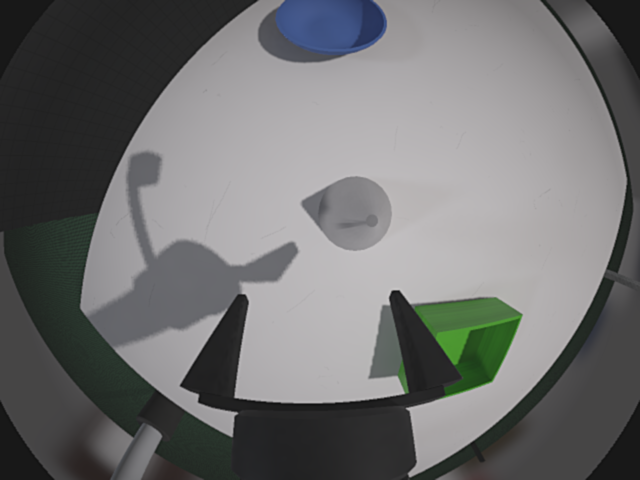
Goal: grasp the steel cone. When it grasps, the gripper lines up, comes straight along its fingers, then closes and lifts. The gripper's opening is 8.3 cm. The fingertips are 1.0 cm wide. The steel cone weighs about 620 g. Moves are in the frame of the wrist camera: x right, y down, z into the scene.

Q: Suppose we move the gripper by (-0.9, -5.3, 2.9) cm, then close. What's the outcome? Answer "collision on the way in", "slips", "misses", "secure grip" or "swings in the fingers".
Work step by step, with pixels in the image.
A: Open fingertips: (247, 213) and (365, 209)
Their height above the table: 4.5 cm
Way in: a finger hits the steel cone at (371, 226).
Answer: collision on the way in
